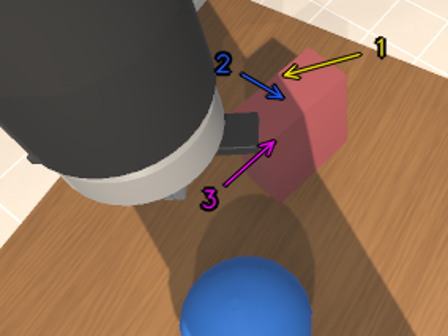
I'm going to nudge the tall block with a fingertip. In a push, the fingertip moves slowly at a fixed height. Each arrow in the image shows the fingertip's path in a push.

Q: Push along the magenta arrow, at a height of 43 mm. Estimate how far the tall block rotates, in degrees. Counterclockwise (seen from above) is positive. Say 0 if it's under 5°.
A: 0
